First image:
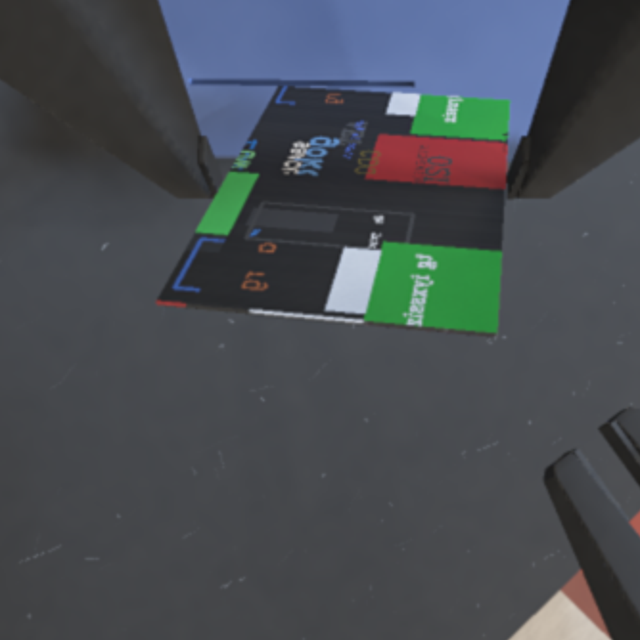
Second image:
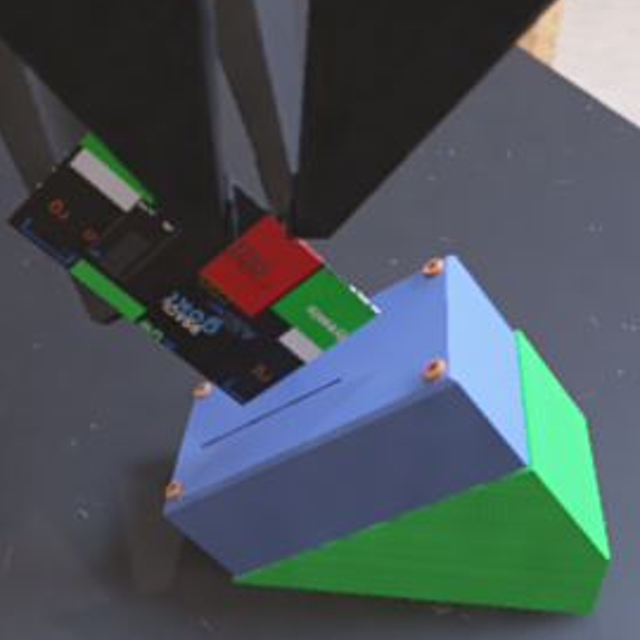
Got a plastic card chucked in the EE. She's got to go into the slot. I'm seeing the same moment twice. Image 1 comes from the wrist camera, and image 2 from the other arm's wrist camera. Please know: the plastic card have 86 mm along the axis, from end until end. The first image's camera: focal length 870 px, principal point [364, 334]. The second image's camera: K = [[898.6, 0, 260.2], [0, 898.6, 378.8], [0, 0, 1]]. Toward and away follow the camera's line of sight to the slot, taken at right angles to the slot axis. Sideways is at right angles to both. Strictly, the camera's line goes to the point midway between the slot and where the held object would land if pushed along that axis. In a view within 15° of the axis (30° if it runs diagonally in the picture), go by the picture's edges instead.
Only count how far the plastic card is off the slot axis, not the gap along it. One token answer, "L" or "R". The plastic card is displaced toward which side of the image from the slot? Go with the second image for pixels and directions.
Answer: R
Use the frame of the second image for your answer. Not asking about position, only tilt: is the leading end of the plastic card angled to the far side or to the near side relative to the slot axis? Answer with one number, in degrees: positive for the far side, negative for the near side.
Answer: -4
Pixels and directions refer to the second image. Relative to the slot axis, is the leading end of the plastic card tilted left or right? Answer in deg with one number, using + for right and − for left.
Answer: 6
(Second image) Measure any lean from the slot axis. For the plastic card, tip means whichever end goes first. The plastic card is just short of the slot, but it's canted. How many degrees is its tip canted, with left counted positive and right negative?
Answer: -6°
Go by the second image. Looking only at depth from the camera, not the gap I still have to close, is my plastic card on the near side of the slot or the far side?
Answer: It's on the near side.
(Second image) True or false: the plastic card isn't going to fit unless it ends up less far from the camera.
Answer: False
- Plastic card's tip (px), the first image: [392, 94]
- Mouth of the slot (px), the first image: [301, 83]
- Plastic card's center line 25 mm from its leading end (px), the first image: [377, 142]
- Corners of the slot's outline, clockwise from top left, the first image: [192, 78], [411, 81], [411, 87], [192, 84]
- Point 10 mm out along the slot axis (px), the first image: [298, 100]
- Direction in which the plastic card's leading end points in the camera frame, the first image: [0.15, -0.62, 0.77]
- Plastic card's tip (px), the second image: [307, 362]
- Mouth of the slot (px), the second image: [267, 415]
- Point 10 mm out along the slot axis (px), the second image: [246, 394]
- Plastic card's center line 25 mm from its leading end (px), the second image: [243, 308]
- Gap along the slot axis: 9.2 mm
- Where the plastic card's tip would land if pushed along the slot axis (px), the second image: [326, 383]
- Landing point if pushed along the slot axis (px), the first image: [392, 78]
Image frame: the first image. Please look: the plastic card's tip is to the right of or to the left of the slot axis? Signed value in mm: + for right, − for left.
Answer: 21.6
